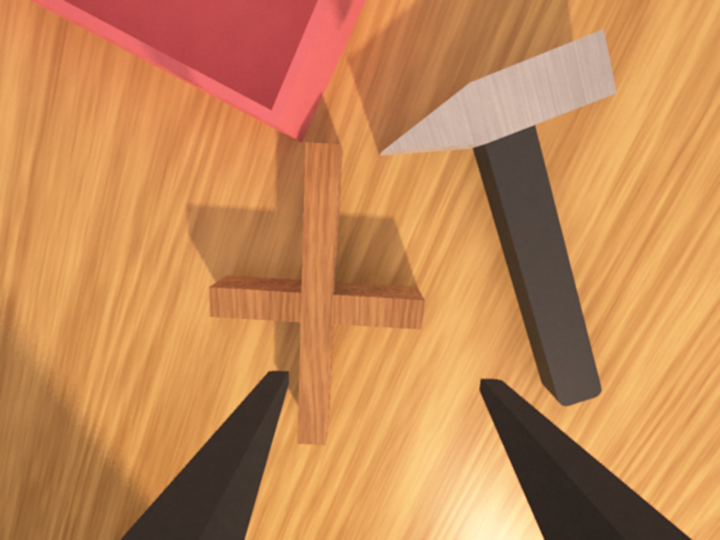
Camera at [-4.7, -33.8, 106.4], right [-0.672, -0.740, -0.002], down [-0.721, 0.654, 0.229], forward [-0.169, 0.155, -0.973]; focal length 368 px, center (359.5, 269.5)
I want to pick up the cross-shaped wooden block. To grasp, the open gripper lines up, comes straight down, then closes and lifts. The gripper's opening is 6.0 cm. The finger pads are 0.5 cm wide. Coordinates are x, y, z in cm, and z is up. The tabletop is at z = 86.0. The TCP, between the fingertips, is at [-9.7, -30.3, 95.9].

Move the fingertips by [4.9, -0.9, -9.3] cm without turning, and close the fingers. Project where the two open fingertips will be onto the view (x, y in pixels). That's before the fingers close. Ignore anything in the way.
[268, 214] and [381, 219]

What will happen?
It's held firmly, and lifts cleanly.

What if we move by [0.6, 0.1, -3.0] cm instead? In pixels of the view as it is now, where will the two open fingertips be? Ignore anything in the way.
[290, 330] and [444, 335]

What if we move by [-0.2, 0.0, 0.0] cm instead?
[292, 380] and [482, 387]
